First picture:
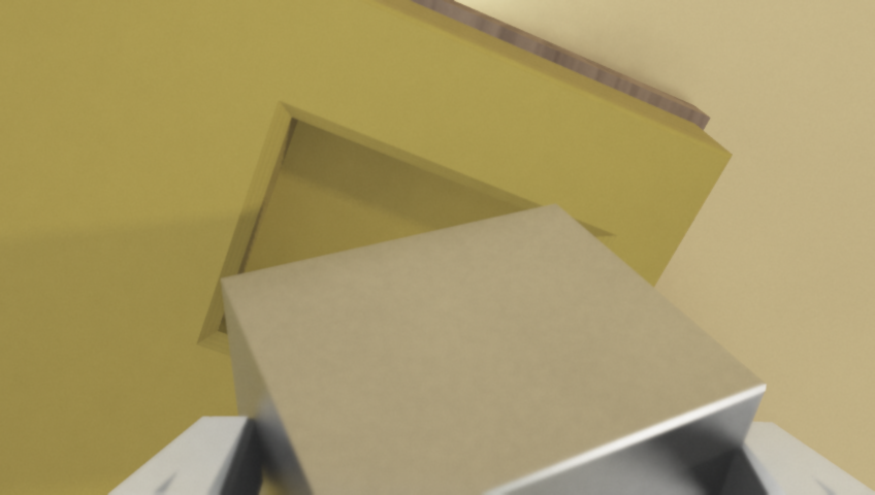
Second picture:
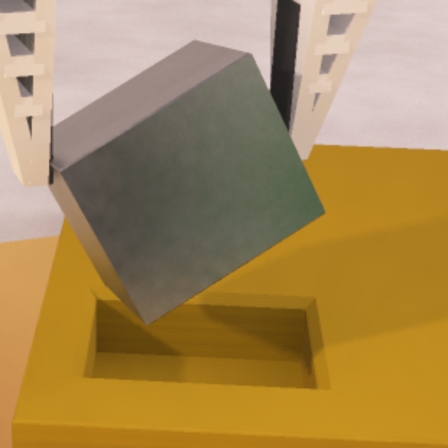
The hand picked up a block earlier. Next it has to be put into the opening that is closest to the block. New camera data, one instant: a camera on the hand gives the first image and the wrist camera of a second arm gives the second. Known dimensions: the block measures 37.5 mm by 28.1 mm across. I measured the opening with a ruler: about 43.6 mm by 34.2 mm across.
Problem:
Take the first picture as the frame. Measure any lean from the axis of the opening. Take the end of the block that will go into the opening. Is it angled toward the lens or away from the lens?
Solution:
Toward the lens

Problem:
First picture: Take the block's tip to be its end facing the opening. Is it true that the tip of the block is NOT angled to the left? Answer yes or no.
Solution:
no

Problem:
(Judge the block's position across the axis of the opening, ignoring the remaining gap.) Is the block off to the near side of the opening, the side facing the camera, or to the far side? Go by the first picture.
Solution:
near

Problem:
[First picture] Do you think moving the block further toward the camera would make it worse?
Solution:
Yes

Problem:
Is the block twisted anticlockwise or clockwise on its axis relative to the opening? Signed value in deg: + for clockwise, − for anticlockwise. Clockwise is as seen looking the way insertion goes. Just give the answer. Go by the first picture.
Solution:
-22

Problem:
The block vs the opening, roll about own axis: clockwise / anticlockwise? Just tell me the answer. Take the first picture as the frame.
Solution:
Anticlockwise
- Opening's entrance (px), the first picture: (400,291)
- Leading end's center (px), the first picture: (399,339)
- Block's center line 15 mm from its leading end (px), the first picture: (461,431)
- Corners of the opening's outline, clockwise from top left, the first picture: (288,120), (597,242), (492,434), (213,338)
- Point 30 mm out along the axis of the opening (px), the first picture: (386,424)
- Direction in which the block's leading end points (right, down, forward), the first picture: [-0.45, -0.52, 0.73]
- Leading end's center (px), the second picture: (210,251)
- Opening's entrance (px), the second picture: (200,334)
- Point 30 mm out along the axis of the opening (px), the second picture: (209,189)
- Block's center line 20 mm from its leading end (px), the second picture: (161,158)
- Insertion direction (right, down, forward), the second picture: [-0.03, 0.87, 0.50]
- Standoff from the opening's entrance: 19.4 mm
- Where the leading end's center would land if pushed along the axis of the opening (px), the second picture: (204,343)
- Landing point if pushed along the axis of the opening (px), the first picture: (405,266)

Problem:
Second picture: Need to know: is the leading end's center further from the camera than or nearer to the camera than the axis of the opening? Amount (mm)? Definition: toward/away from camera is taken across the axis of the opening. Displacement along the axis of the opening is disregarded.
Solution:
3.9 mm nearer

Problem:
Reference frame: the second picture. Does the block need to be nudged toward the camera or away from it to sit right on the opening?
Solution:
Away from it

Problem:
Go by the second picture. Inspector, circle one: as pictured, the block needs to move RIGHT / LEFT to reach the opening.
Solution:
Left
